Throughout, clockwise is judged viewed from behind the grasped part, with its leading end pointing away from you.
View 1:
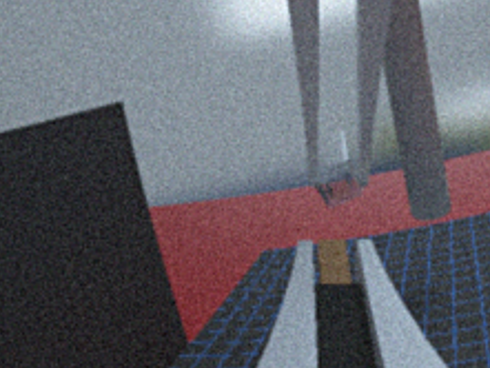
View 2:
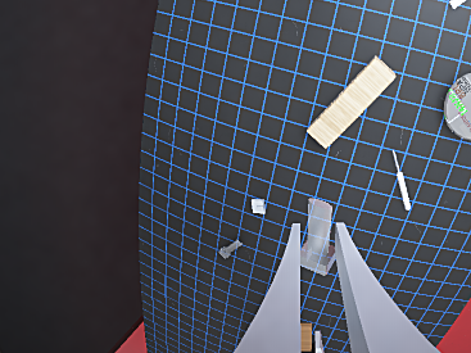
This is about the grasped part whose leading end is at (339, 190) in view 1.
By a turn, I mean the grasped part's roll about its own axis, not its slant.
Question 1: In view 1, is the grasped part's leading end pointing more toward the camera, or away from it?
Toward
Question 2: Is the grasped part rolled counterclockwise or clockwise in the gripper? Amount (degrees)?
Clockwise, 27.9°
